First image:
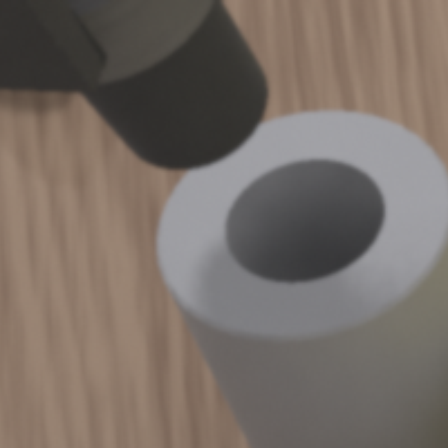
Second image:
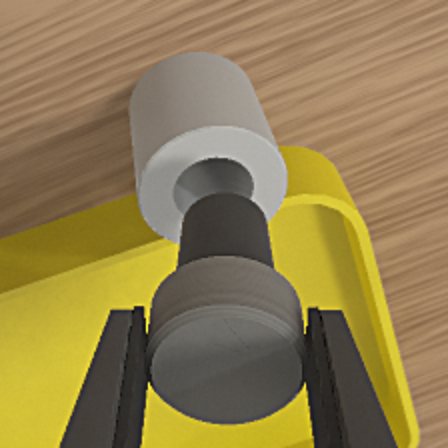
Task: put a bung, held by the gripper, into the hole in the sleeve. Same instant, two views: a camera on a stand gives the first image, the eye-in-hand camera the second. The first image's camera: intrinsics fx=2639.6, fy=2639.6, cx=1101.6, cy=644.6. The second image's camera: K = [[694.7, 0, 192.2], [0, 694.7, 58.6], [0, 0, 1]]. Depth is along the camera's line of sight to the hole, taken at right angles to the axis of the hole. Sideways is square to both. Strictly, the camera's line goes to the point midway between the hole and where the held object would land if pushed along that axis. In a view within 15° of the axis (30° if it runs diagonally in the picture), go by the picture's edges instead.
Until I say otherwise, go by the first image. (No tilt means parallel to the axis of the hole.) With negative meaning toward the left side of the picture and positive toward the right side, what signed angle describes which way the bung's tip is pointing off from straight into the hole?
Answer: +8°

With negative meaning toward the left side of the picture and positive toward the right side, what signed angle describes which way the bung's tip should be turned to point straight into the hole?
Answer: -8°

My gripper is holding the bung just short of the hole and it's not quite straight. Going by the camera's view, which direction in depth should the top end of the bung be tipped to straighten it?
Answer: Away from the camera

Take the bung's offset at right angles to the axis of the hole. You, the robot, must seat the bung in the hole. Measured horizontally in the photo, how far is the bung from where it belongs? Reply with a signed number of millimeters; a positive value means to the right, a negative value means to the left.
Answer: -5.1 mm

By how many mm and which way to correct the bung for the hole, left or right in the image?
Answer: 5.1 mm right

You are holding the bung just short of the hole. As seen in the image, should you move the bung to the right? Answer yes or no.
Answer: Yes
